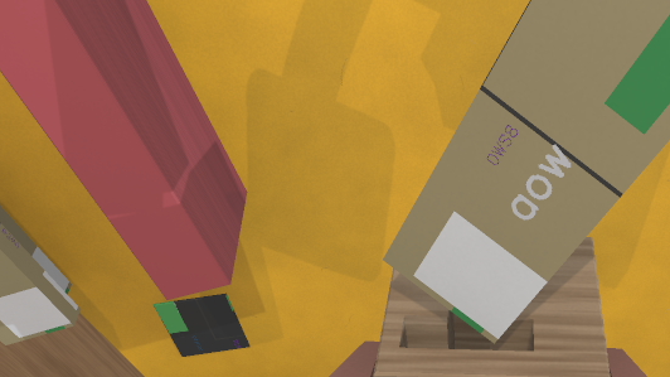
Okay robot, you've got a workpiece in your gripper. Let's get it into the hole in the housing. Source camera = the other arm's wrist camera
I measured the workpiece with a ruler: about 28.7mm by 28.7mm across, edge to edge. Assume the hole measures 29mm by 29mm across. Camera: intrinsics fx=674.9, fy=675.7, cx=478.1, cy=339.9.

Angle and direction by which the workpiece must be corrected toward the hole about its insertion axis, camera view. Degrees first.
22.5° counterclockwise
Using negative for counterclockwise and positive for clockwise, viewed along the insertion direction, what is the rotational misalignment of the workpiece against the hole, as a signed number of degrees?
+22.5°
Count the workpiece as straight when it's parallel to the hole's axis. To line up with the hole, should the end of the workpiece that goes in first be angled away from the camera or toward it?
toward
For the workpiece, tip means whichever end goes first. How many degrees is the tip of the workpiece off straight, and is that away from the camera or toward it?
4.5°, away from the camera
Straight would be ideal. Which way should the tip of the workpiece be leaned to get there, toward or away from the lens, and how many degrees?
Toward the lens, 4.5°
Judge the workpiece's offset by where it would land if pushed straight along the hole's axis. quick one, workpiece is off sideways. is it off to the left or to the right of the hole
to the left
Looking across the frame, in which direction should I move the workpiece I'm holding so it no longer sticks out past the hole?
To the right.
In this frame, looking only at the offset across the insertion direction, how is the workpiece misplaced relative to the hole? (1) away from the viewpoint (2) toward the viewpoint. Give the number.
1
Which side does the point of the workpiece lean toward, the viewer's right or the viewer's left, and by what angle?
The viewer's left, 27.3°
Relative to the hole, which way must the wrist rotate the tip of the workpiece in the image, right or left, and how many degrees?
Right, 27.3 degrees
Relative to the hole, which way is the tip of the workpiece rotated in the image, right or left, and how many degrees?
Left, 27.3 degrees
